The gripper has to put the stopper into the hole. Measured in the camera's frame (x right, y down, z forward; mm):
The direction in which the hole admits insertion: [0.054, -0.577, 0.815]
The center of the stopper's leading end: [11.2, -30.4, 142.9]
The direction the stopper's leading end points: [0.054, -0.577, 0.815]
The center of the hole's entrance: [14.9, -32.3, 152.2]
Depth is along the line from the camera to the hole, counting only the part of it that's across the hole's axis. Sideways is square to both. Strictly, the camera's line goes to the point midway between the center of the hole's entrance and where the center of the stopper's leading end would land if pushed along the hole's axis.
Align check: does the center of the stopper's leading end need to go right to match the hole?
Yes
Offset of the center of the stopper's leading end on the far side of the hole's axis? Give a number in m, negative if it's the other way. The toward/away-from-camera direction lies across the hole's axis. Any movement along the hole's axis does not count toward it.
-0.0041
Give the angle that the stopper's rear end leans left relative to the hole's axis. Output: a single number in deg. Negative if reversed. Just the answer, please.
0
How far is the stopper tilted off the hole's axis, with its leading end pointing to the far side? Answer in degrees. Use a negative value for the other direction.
0
